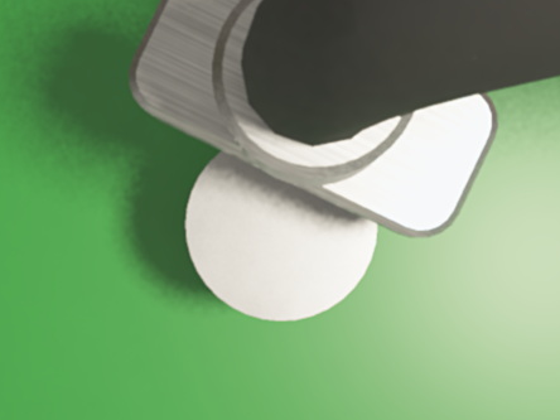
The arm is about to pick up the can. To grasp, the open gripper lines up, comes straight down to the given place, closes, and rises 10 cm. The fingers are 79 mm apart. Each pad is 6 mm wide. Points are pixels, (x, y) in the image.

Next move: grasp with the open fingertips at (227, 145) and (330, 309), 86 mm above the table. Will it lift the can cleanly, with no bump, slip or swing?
Yes.
